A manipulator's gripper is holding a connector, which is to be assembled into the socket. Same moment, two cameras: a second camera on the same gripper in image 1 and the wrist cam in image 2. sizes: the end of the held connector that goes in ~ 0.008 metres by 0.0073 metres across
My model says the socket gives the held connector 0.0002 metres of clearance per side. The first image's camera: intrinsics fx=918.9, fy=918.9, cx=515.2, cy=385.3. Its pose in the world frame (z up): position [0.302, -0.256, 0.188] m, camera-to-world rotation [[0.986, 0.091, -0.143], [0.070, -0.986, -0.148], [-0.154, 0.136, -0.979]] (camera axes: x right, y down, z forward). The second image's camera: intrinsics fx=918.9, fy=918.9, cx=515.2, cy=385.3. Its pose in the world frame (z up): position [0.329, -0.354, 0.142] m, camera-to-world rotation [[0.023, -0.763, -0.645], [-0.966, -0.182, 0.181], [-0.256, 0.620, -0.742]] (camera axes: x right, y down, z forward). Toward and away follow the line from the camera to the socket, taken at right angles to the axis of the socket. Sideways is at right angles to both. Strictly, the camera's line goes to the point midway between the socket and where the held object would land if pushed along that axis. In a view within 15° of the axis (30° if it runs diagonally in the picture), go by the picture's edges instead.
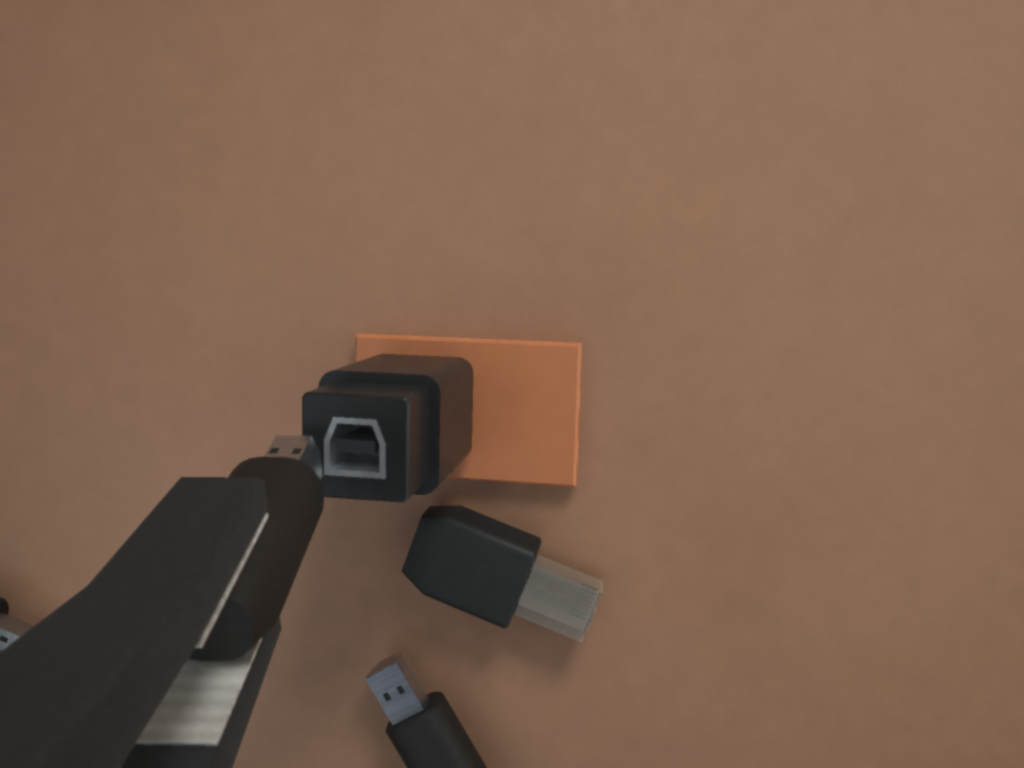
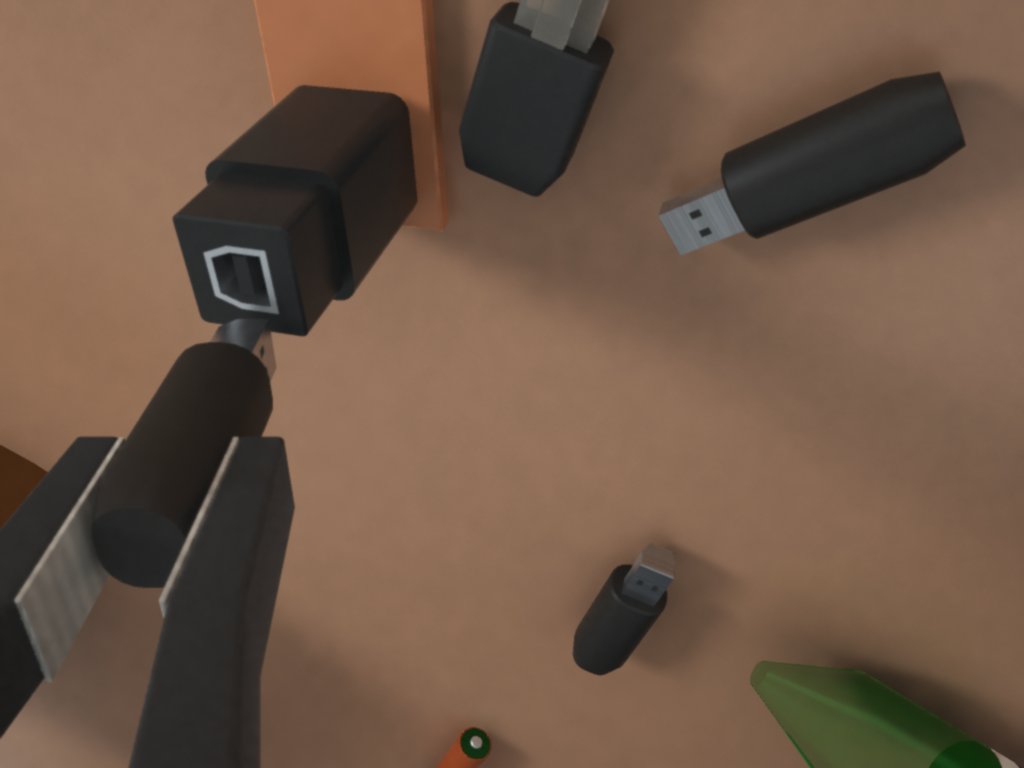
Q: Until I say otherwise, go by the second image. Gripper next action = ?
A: Tilt the connector's rear end 5.6° to the left and 16.0° further from the camera, pivoting on its tip. Move the connector 6.5 mm to the left and 5.7 mm nearer to the camera. Then guide it straight in.

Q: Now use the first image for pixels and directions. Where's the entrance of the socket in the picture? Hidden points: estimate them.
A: (354, 447)

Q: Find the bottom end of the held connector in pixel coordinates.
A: (296, 455)

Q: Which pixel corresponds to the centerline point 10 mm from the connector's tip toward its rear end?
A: (280, 485)

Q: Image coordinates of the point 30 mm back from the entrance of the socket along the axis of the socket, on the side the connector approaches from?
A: (280, 493)

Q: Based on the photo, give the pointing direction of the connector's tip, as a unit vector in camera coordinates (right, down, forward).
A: [0.02, -0.39, 0.92]

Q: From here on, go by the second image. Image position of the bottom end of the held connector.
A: (247, 343)

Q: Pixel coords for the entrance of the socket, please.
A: (240, 278)

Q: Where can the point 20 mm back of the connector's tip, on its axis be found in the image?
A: (208, 420)

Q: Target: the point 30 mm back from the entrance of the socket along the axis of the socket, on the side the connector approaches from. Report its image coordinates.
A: (118, 415)

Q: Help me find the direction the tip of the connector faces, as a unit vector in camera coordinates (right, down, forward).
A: [0.00, -0.52, 0.85]

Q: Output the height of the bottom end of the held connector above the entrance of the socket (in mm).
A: 3.5

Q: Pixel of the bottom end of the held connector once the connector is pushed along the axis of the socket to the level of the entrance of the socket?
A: (259, 328)

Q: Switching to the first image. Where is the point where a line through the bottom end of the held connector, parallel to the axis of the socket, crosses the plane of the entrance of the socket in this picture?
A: (304, 450)
